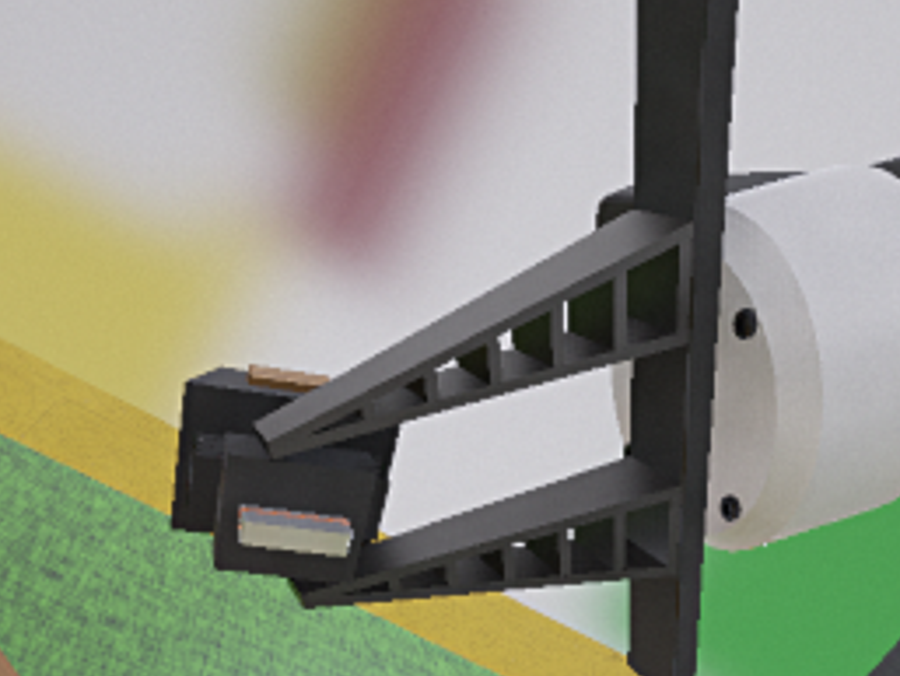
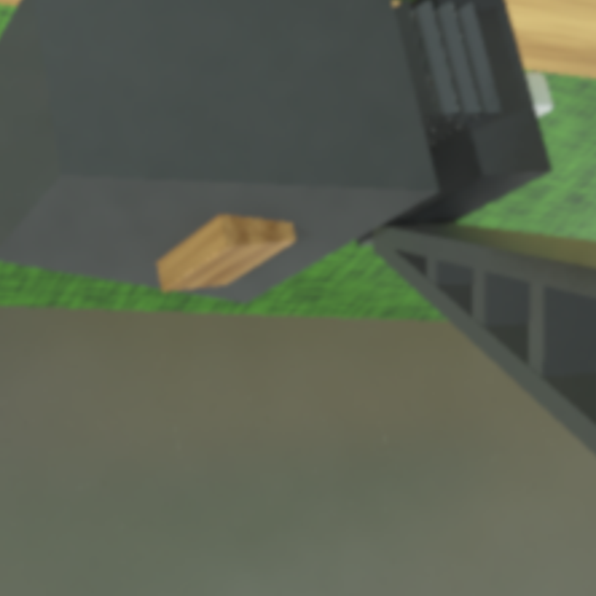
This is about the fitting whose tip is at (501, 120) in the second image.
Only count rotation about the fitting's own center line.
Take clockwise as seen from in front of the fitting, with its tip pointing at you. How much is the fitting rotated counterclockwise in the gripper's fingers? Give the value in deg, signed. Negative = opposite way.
-21
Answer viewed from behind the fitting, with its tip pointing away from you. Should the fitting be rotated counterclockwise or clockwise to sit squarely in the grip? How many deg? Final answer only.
Clockwise, 21°
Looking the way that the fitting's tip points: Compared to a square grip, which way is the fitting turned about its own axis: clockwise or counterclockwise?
Counterclockwise
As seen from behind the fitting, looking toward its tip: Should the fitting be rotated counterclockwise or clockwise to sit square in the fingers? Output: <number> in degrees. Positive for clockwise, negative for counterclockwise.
21
